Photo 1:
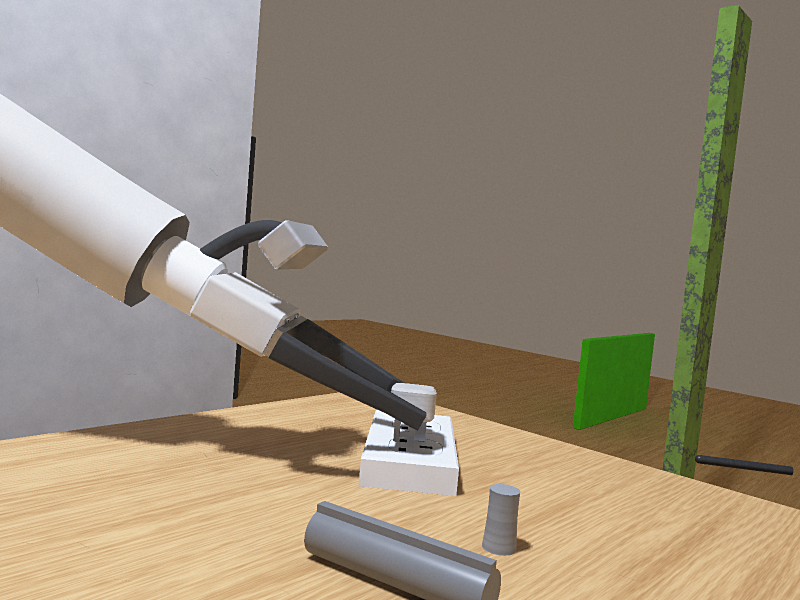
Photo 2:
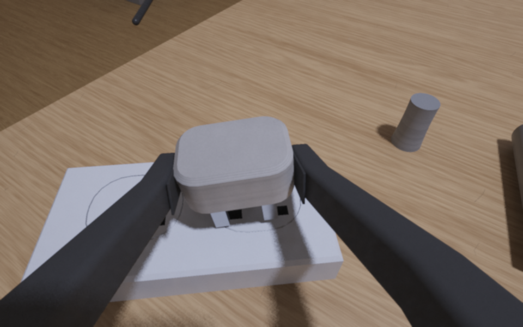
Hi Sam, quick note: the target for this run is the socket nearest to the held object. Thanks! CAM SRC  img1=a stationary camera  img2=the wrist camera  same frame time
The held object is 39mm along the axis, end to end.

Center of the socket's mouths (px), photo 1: (415, 446)
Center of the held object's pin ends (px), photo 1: (409, 439)
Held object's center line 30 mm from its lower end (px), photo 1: (413, 399)
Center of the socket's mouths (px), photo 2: (255, 196)
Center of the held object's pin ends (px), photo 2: (245, 202)
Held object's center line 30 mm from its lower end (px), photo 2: (235, 160)
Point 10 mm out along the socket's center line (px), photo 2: (255, 183)
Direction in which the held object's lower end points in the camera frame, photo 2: [0.10, 0.66, 0.74]
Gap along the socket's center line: 2.6 mm
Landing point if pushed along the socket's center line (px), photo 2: (245, 205)
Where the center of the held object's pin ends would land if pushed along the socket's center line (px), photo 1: (408, 443)
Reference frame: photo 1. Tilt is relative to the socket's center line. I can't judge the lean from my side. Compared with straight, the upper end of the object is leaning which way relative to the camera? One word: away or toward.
away
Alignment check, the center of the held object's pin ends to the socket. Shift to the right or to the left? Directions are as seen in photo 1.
Right
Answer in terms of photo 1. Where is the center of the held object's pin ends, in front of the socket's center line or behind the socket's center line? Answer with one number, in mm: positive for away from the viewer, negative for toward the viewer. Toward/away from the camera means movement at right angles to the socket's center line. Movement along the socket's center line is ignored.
5.1
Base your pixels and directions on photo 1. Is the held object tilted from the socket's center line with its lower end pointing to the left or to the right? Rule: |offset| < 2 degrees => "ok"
ok
